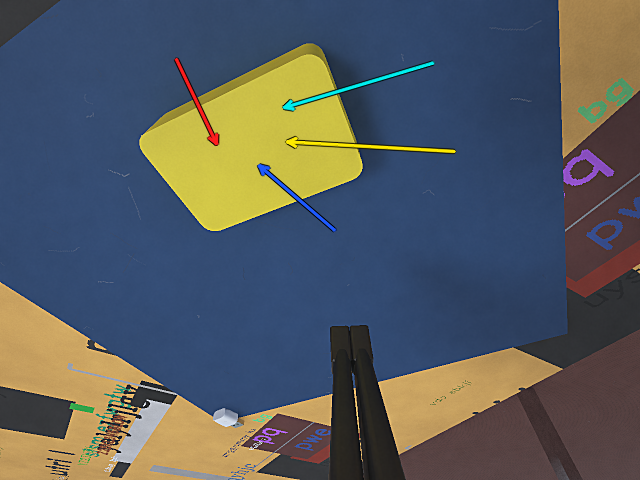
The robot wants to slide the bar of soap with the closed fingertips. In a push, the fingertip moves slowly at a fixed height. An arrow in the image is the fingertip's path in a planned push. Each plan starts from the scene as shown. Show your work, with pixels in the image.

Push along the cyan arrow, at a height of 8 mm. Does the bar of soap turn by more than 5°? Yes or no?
Center of mass: [257, 146]
Path: [432, 63] to [284, 107]
Looking along the push, its line passes 12 mm right of the center of mass.
Pushing on the right turns it counterclockwise.
Answer: Yes

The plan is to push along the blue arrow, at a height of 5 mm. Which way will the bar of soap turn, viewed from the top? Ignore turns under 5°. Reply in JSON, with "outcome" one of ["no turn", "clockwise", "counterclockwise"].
Center of mass: [257, 146]
Path: [334, 230] to [259, 165]
Looking along the push, its line passes 10 mm left of the center of mass.
Pushing on the left turns it clockwise.
Answer: {"outcome": "clockwise"}
